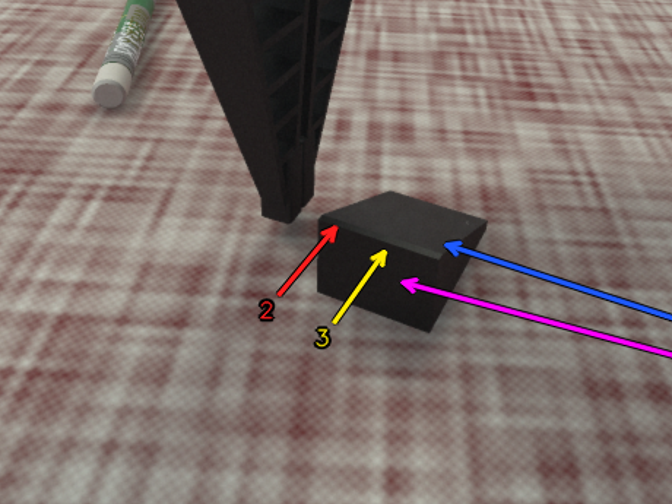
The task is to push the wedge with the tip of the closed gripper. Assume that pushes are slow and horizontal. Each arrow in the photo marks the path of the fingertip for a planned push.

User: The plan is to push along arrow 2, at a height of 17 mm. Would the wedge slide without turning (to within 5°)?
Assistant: No
